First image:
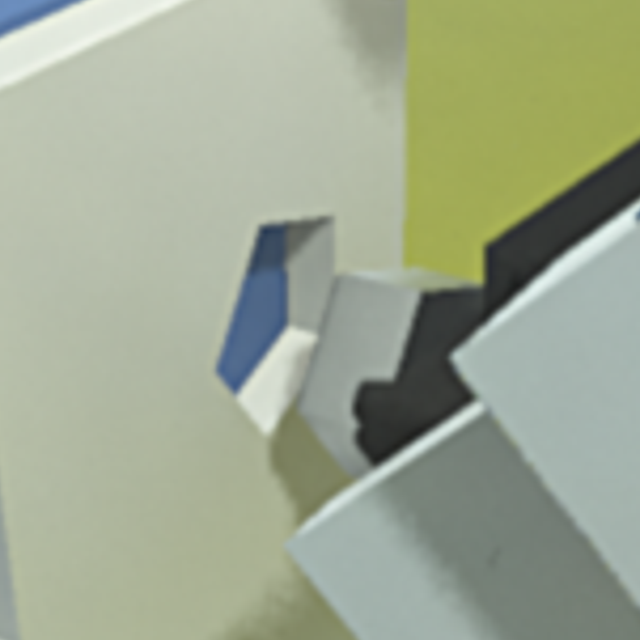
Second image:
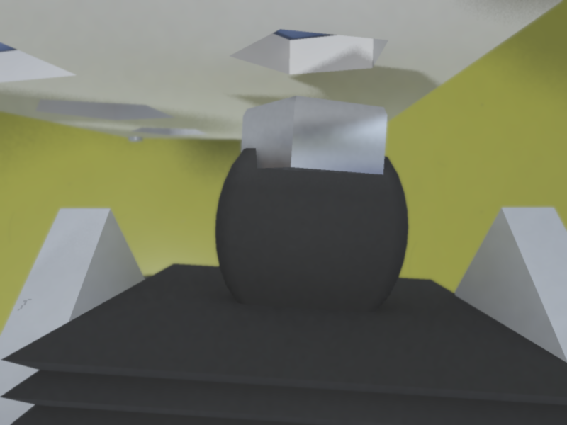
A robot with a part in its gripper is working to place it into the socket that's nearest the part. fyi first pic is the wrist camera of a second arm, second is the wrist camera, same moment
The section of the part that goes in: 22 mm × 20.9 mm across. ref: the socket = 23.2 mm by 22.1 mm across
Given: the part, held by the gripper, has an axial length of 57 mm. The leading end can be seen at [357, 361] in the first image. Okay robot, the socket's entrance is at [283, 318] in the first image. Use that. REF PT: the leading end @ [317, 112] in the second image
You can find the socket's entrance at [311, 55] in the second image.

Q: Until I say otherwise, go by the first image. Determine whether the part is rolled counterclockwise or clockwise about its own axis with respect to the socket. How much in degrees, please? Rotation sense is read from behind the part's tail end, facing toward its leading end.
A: clockwise, 2°
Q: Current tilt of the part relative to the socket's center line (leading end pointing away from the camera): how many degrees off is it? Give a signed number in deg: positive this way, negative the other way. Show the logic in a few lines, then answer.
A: Leading end at [357, 361]
10 mm back along its center line: [445, 384]
If it were straight, that would be at [447, 387]
The difference has a component of 2.6 px towards the camera
At about 4.02 px/mm, that's 2.6 / 4.02 = 0.6 mm
Its tail end leans asin(0.6 / 10) = 3° that way, so its leading end points away from the camera
Final answer: 3
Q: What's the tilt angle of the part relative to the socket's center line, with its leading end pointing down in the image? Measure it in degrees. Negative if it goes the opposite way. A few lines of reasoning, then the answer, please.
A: Leading end at [357, 361]
10 mm back along its center line: [445, 384]
If it were straight, that would be at [447, 387]
The difference has a component of 2.4 px up in the image
At about 10.4 px/mm, that's 2.4 / 10.4 = 0.2 mm
Its tail end leans asin(0.2 / 10) = 1° that way, so its leading end points down in the image
Final answer: 1
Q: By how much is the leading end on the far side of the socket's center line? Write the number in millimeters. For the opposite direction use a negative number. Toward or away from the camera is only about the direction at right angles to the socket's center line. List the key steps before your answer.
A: The first image: leading end at [357, 361], socket at [283, 318]
The second image: leading end at [317, 112], socket at [311, 55]
Let g be the gap along the axis, d the offset away from the first image's camera, and s the offset downward in the first image
s ≈ 2.1 mm
In the first image it looks 8.1 mm out along the axis: 0.88 g + 0.47 d = 8.1
In the second image it looks 1.1 mm across the axis (right is positive): 0.84 d - 0.54 s = 1.1
Solving: g = 7.8 mm, d = 2.7 mm
Final answer: 2.7
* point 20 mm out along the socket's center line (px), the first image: [464, 369]
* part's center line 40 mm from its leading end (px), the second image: [302, 366]
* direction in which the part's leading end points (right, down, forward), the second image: [0.06, -1.00, -0.04]
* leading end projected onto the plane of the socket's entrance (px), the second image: [318, 61]
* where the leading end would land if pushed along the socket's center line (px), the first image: [290, 342]
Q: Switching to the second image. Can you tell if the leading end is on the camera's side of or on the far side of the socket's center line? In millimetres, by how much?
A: far side, 3.2 mm
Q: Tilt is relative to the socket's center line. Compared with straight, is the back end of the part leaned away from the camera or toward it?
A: Toward the camera
